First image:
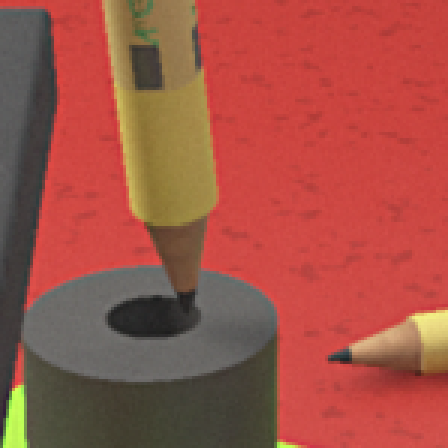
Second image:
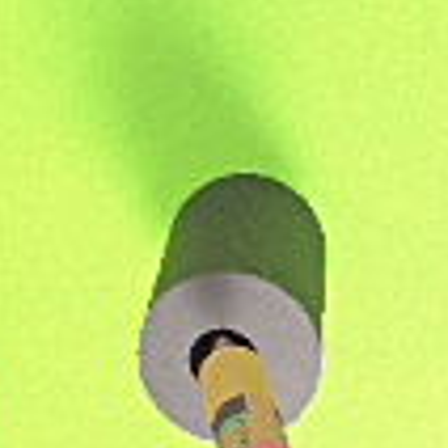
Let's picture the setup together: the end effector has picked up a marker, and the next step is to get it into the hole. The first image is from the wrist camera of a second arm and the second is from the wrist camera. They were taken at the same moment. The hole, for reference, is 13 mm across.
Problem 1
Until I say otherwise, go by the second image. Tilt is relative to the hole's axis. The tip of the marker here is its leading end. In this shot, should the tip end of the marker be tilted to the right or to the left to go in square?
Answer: It should be tilted to the right.
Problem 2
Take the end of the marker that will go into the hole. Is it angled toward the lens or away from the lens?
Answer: Away from the lens
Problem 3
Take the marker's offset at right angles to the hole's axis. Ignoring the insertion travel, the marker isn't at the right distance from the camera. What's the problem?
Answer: It's too close to the camera.
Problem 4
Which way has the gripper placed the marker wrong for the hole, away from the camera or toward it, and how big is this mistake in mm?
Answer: Toward the camera, 5.4 mm.
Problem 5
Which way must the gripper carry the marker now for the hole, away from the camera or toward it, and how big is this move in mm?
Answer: Away from the camera, 5.4 mm.
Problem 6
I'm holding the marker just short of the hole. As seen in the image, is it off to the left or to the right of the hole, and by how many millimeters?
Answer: To the left, 1.3 mm
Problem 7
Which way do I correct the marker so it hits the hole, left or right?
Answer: right
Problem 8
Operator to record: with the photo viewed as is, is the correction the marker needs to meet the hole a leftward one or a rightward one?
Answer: Rightward
